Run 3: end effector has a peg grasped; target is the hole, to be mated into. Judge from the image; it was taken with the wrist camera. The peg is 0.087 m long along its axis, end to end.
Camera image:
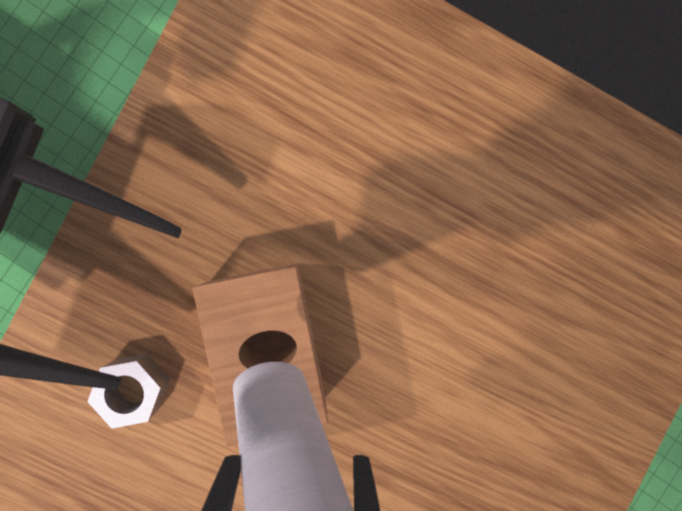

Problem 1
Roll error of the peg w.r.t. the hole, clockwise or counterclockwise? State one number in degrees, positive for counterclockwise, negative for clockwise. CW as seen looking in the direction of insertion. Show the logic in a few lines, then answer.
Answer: Across its tip, its midline runs from (233, 388) to (304, 379)
Matched to the hole, that would run from (234, 394) to (303, 374)
So it's rolled about 11° clockwise
So: -11
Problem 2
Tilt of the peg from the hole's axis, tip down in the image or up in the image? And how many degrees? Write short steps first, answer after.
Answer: Tip at (269, 383)
50 mm back along its center line: (292, 482)
If it were straight, that would be at (253, 439)
The difference has a component of 49.9 px down in the image
At about 3.48 px/mm, that's 49.9 / 3.48 = 14.3 mm
Its rear end leans asin(14.3 / 50) = 17° that way, so its tip points up in the image
So: 17° up
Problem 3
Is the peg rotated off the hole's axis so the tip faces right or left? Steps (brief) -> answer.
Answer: Tip at (269, 383)
50 mm back along its center line: (292, 482)
If it were straight, that would be at (253, 439)
The difference has a component of 38.3 px right
At about 3.55 px/mm, that's 38.3 / 3.55 = 10.8 mm
Its rear end leans asin(10.8 / 50) = 12° that way, so its tip points left
So: Left
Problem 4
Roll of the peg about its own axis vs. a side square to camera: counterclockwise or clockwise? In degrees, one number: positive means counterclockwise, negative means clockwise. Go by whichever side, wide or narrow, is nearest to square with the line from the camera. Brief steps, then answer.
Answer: Across its tip, its midline runs from (233, 388) to (304, 379)
Square to the camera, that would run from (234, 394) to (303, 374)
So it's rolled about 11° clockwise
So: -11
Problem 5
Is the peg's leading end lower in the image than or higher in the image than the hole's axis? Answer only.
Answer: Lower
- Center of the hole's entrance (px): (267, 351)
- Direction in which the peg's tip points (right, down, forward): [-0.28, -0.31, 0.91]
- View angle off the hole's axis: 14°
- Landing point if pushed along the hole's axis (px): (277, 357)
